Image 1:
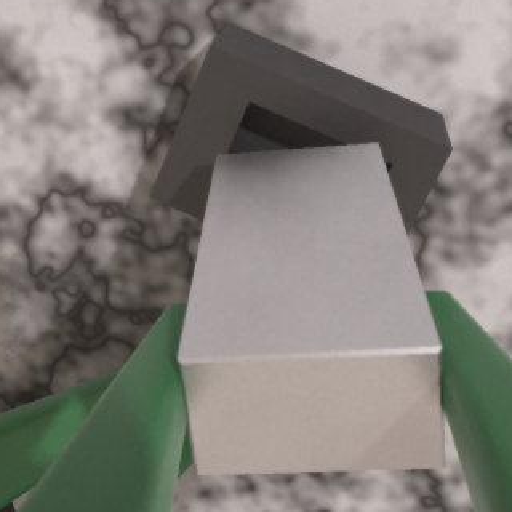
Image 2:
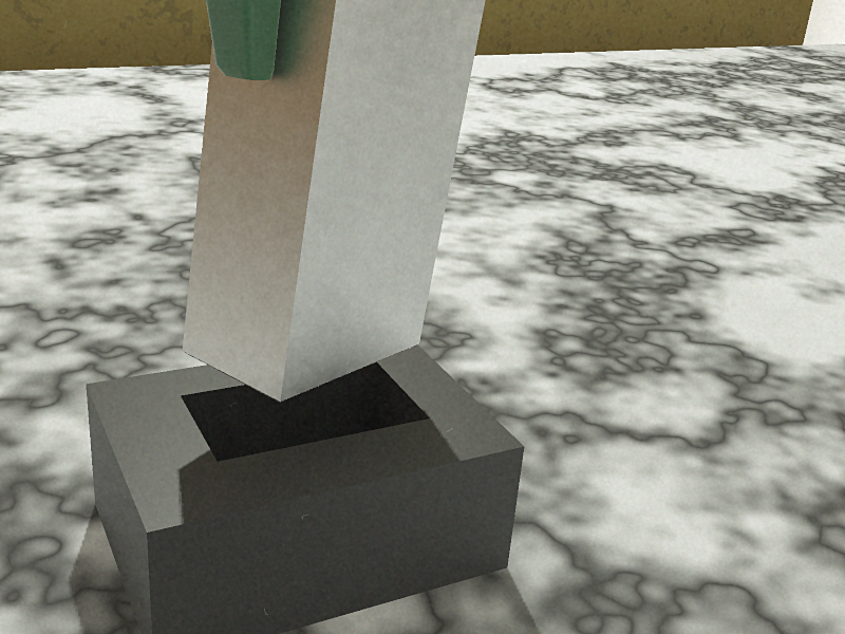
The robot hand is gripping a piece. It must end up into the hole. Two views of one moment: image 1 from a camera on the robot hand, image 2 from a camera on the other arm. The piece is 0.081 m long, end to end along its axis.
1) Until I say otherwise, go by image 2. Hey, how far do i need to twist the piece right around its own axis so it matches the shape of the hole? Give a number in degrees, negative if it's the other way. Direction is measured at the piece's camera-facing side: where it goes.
-27.6
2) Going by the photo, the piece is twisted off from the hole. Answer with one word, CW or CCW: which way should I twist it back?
CW
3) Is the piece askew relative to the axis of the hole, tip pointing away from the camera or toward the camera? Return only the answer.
toward
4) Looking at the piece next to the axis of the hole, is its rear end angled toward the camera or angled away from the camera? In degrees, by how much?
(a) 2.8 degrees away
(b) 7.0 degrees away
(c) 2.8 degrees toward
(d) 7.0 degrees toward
a
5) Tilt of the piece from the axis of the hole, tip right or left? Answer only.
left
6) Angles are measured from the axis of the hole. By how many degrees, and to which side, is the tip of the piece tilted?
6.1° to the left
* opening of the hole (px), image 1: (303, 170)
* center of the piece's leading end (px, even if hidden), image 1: (300, 189)
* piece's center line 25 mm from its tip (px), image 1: (303, 238)
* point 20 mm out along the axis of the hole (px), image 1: (296, 201)
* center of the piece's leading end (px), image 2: (307, 349)
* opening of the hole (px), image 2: (305, 407)
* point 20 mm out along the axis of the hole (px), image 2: (307, 317)
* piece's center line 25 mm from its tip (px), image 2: (324, 229)
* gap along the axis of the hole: 13 mm
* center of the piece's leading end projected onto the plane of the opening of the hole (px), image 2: (305, 406)
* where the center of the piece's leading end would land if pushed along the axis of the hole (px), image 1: (304, 170)
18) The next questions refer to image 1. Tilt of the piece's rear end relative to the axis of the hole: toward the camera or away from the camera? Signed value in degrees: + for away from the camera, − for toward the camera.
1.2
